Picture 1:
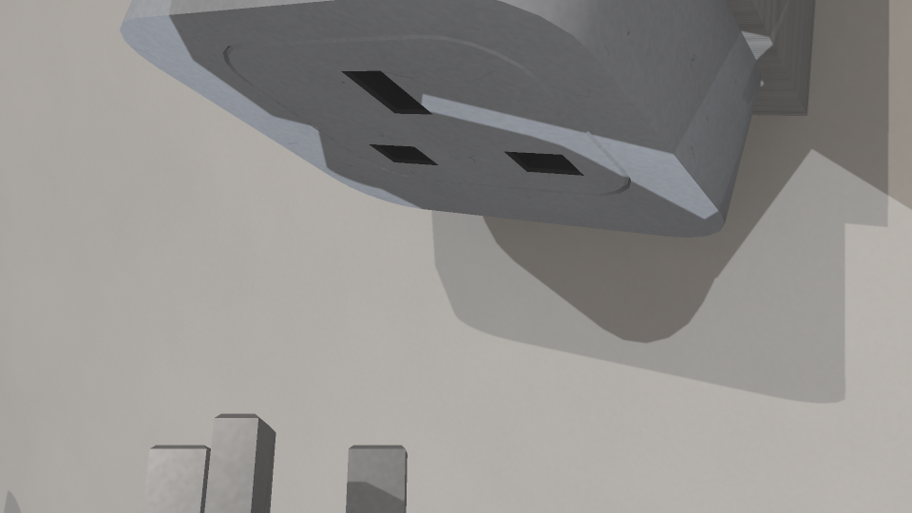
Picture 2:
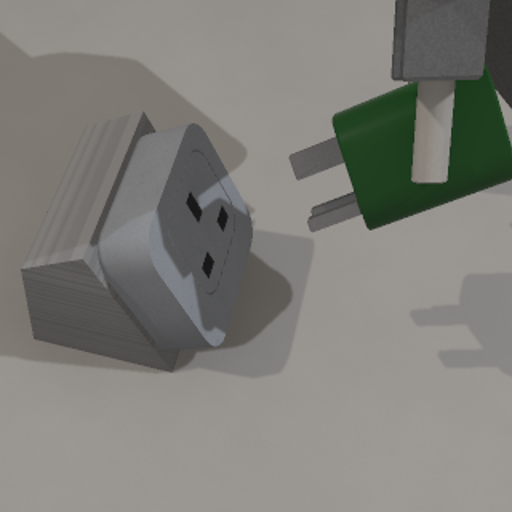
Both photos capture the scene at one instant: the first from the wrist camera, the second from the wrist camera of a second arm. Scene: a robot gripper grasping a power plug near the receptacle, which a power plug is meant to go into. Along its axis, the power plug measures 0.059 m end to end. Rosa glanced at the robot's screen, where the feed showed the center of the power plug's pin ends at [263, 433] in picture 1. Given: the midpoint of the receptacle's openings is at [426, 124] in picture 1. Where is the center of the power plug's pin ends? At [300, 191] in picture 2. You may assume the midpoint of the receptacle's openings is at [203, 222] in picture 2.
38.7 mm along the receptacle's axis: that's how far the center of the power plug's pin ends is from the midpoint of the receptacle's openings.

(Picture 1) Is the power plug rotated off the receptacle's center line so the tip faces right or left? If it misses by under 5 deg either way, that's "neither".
Left
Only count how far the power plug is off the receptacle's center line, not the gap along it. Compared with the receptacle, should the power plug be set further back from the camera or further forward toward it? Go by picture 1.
Further back
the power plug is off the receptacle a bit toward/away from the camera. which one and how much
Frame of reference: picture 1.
toward, 4 mm
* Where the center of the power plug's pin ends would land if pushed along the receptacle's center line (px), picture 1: [381, 95]
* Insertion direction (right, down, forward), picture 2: [-0.85, 0.05, 0.53]
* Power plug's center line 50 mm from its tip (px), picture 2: [462, 129]
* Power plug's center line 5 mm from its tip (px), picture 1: [259, 483]
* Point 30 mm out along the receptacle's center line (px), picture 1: [344, 370]
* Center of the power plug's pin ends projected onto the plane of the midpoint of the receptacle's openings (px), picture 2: [194, 211]
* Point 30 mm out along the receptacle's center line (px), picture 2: [284, 208]
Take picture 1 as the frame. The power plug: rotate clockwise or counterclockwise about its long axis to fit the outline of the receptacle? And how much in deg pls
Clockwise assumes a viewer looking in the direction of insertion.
Counterclockwise, 33 deg
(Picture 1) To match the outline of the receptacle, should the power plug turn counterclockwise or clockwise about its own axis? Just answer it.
Counterclockwise
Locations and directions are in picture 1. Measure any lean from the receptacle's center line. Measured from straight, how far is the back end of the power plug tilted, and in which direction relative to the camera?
12°, toward the camera
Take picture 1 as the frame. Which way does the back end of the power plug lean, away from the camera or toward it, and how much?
Toward the camera, 12 degrees.
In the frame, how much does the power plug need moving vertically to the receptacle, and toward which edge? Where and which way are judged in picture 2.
4 mm, toward the bottom edge
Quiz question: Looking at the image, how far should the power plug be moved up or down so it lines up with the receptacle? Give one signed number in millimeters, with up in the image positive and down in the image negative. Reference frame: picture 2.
-4 mm
